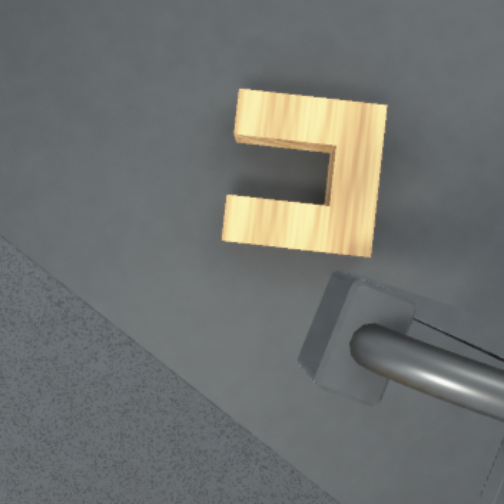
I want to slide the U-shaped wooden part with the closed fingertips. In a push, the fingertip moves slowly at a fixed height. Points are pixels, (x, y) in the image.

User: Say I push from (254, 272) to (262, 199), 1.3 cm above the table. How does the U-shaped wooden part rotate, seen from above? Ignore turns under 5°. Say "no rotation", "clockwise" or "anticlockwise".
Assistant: clockwise
